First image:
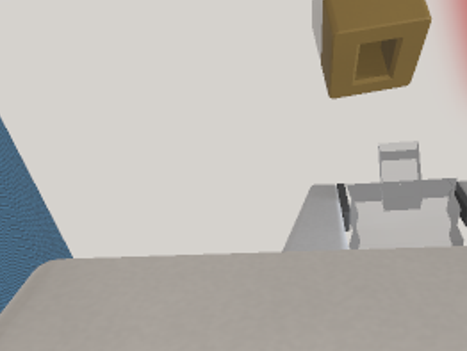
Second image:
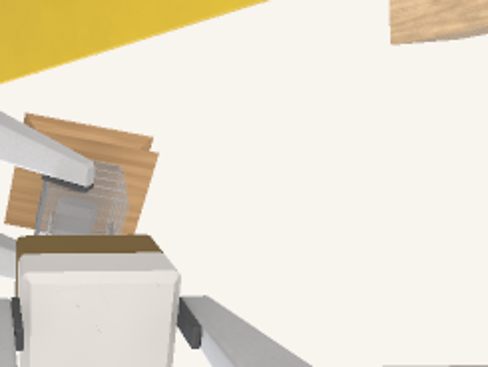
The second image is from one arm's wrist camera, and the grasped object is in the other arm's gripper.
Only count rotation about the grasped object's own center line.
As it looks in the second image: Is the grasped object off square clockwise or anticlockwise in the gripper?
Clockwise
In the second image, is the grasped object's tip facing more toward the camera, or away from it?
Toward
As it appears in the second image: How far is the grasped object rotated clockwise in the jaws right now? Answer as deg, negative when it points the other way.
10
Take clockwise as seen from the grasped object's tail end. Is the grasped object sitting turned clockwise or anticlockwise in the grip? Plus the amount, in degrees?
10 degrees anticlockwise
